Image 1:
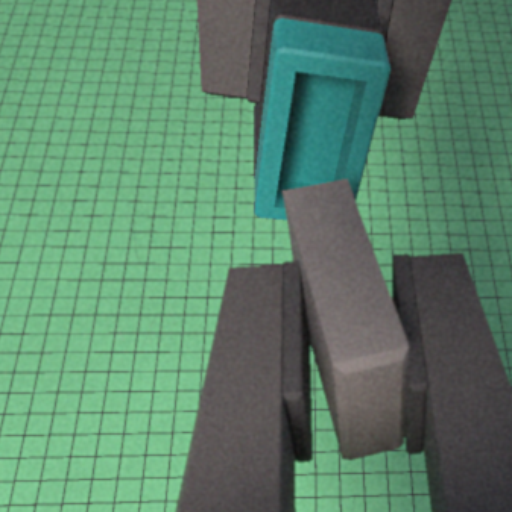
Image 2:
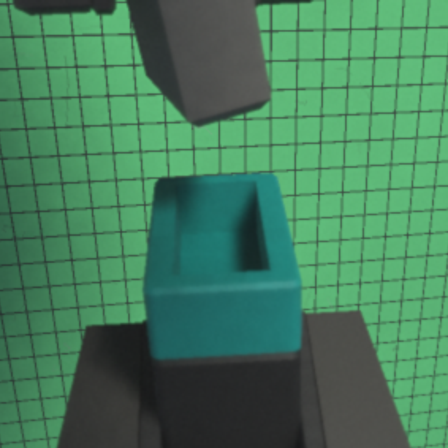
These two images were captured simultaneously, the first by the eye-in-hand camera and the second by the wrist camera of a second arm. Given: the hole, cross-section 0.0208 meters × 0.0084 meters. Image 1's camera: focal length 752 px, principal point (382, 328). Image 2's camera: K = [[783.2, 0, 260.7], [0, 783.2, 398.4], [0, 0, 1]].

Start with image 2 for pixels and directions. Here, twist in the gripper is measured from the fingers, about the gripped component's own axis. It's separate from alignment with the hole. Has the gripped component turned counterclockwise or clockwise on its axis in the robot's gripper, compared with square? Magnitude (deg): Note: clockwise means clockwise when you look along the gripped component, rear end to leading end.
0°
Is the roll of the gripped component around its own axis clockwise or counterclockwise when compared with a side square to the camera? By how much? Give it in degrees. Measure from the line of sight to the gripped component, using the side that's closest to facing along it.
11° counterclockwise
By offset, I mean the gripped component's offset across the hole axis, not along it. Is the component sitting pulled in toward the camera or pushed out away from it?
Pushed out away from the camera, 5.9 mm.
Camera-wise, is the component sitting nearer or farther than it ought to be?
farther
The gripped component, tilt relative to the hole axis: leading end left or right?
right
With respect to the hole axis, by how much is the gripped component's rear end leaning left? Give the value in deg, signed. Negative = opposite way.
9
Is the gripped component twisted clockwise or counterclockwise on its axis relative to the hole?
counterclockwise
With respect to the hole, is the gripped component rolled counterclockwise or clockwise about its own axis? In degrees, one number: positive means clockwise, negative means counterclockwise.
-14
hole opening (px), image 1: (317, 148)
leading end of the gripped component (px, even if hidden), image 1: (319, 239)
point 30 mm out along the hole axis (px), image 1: (335, 333)
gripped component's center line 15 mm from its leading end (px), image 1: (349, 334)
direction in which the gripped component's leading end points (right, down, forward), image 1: [-0.27, -0.78, 0.57]
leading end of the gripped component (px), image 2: (204, 95)
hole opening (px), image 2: (218, 222)
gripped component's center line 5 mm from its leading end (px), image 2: (191, 39)
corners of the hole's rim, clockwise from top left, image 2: (176, 184), (255, 180), (270, 270), (172, 275)
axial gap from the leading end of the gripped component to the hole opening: 0.0103 m
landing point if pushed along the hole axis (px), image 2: (211, 199)
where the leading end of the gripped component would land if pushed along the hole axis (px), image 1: (314, 185)
